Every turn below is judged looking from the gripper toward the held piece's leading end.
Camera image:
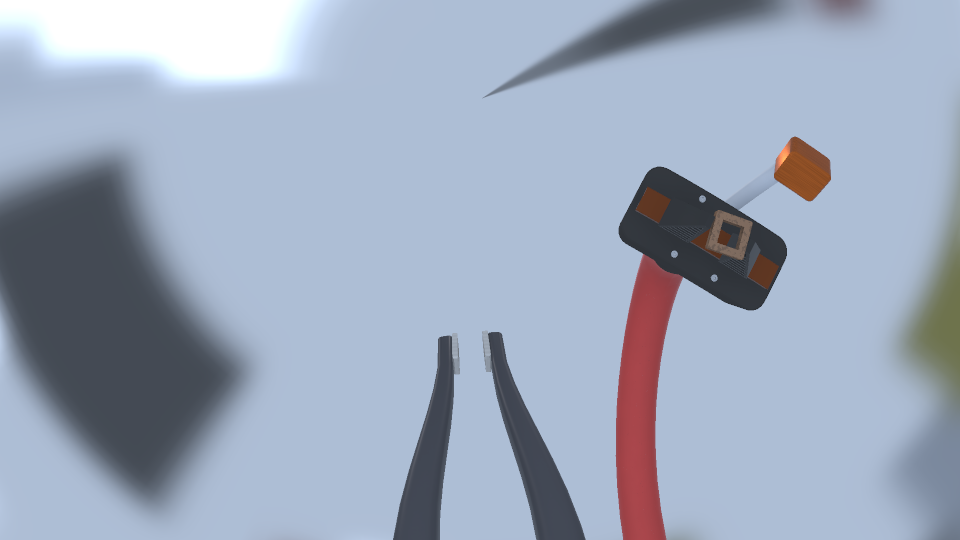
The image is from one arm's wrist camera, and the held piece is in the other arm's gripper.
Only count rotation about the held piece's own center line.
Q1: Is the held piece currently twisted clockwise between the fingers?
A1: Yes
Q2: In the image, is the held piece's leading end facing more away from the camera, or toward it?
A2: Toward
